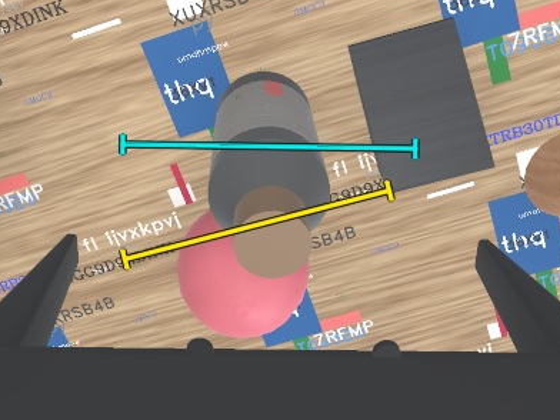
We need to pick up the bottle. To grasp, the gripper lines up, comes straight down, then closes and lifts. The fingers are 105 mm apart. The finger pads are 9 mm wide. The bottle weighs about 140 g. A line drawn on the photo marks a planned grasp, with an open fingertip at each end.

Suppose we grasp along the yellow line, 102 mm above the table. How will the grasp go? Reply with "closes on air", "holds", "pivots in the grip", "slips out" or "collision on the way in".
holds
